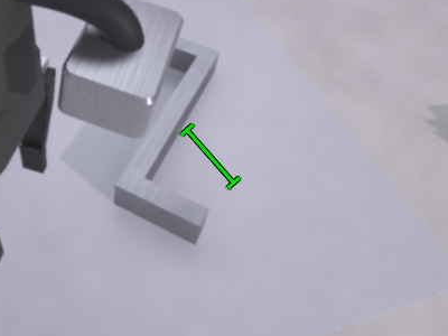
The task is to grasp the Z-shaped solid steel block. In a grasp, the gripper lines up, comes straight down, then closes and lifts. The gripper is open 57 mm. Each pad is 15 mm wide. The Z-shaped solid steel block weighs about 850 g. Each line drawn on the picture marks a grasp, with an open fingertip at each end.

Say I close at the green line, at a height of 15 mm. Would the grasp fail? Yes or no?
Yes
